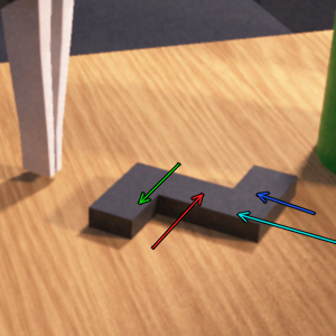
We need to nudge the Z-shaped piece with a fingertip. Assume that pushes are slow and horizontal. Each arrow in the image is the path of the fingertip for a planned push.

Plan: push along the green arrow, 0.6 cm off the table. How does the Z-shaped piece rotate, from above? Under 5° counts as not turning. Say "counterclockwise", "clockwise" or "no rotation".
counterclockwise
